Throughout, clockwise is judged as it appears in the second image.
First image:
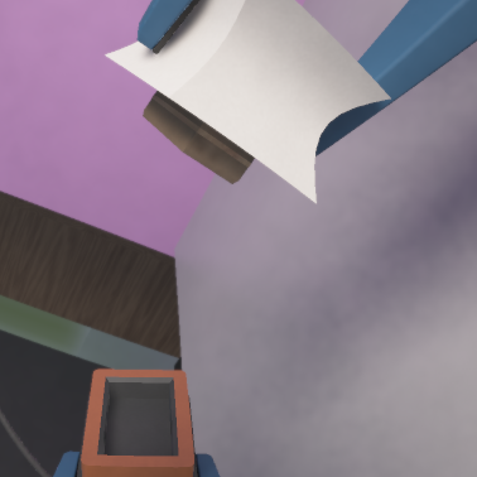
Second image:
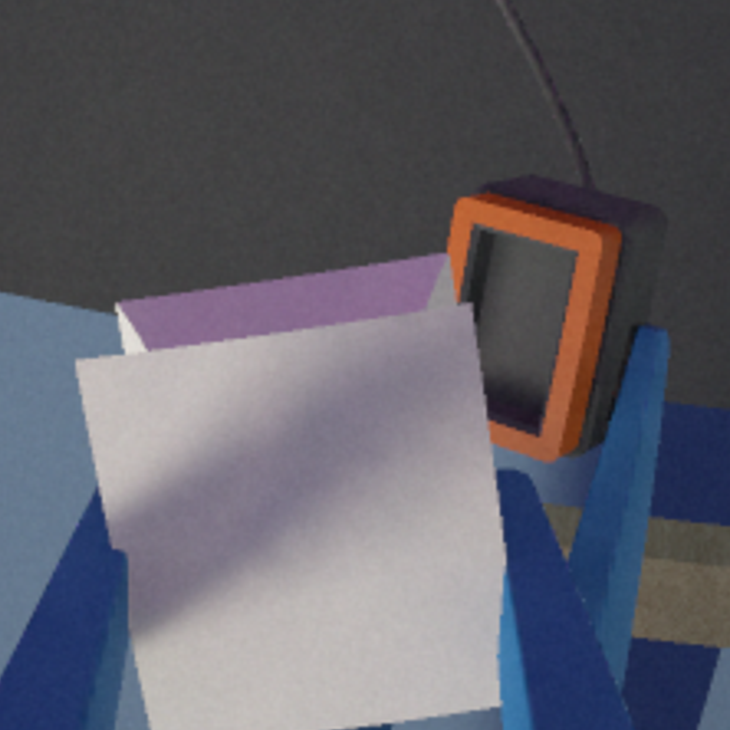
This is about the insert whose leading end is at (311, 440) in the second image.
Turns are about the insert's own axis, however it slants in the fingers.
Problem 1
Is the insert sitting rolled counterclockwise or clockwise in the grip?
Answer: Counterclockwise
